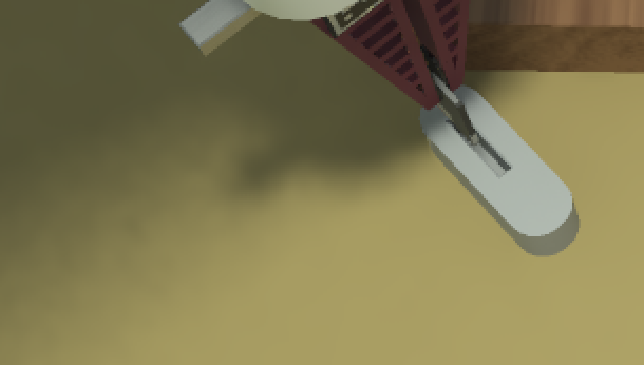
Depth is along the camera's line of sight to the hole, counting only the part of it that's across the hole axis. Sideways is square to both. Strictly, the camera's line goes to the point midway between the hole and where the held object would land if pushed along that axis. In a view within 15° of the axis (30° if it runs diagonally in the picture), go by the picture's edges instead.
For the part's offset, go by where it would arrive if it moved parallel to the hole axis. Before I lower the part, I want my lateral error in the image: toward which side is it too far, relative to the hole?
The left.
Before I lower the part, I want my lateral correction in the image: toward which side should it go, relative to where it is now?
The right.
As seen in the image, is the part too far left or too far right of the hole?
Too far left
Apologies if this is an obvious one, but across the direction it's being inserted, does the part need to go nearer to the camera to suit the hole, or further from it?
nearer
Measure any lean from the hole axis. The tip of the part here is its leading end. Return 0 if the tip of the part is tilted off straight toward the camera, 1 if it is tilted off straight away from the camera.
1
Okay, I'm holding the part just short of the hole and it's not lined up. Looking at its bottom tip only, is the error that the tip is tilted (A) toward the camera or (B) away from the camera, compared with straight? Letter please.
B
